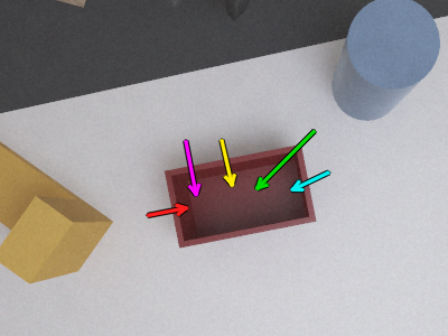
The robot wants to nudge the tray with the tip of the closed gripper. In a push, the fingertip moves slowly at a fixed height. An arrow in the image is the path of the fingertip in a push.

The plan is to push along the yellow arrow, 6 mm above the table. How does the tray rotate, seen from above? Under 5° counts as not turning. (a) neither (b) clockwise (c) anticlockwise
c
